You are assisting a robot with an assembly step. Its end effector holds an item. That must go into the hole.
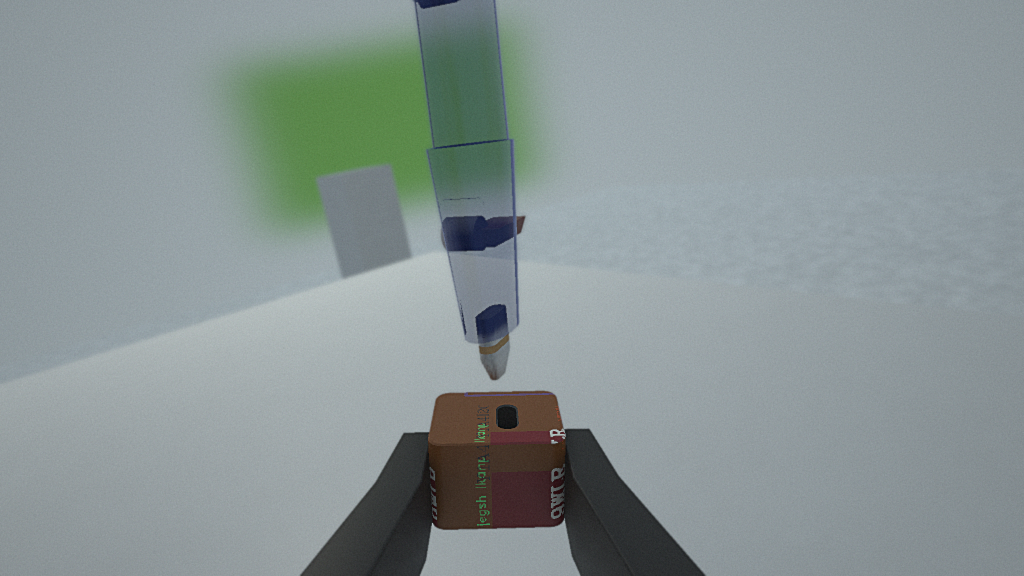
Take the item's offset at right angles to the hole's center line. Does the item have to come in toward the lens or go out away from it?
out

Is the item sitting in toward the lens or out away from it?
in

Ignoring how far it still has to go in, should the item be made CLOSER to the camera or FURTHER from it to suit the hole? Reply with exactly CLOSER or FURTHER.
FURTHER

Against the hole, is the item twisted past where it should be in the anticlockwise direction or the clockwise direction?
clockwise

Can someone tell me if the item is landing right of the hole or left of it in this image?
It's landing left of it.

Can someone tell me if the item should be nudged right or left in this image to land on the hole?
It should be nudged right.

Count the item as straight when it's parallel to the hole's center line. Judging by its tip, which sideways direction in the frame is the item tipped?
Right

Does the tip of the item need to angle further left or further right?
Further left

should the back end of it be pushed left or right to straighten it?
right

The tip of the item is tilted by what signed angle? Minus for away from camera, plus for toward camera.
+2°
